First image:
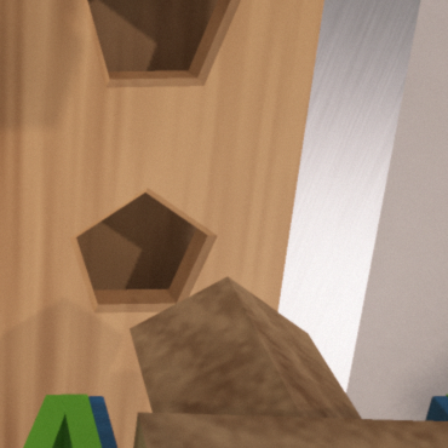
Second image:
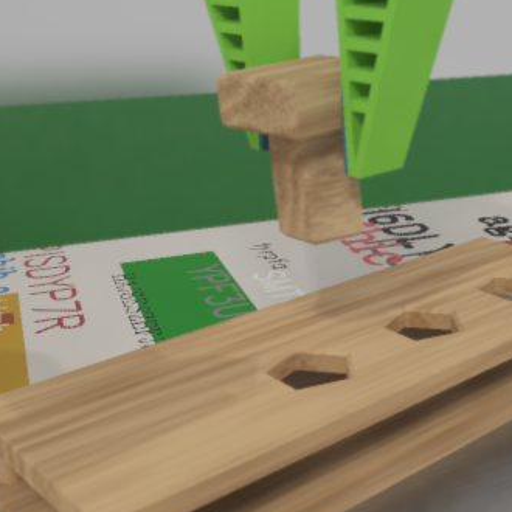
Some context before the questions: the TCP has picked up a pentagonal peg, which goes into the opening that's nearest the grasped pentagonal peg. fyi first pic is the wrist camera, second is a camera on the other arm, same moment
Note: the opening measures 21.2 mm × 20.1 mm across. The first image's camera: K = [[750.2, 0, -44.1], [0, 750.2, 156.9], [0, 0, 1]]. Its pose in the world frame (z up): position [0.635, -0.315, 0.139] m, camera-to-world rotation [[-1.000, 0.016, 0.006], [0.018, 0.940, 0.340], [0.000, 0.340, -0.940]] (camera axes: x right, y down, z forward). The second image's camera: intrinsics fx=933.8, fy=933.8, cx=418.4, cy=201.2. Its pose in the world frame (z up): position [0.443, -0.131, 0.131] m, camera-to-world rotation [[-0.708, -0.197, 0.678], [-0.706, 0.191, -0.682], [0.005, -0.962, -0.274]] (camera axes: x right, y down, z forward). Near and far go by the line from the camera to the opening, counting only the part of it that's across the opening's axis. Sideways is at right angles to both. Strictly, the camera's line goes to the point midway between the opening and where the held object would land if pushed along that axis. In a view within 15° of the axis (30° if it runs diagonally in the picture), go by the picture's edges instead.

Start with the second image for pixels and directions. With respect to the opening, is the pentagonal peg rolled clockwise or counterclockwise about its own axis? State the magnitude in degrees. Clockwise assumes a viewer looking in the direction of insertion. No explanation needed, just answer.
1.0° clockwise
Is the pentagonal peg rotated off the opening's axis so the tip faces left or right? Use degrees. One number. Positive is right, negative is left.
4.5
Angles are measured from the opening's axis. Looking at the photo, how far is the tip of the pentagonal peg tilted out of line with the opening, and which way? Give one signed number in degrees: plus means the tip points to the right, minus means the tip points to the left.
4.5°
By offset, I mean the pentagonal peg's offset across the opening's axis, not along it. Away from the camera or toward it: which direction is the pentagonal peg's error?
Away from the camera.
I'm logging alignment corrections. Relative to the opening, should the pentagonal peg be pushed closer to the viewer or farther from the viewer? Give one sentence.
It should be pushed closer to the viewer.
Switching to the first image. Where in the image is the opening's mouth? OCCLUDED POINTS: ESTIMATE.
(142, 258)
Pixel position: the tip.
(211, 347)
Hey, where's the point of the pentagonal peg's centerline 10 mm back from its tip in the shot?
(237, 407)
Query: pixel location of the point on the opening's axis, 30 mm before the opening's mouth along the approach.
(198, 371)
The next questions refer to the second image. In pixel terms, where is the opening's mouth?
(310, 366)
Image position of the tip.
(325, 231)
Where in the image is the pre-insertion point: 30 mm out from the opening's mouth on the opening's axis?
(307, 248)
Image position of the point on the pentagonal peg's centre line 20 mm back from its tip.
(317, 149)
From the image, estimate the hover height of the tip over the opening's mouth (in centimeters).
3.29
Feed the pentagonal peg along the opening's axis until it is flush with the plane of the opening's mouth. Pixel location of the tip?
(328, 359)
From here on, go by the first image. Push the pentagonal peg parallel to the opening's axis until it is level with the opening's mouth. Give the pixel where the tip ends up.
(145, 227)
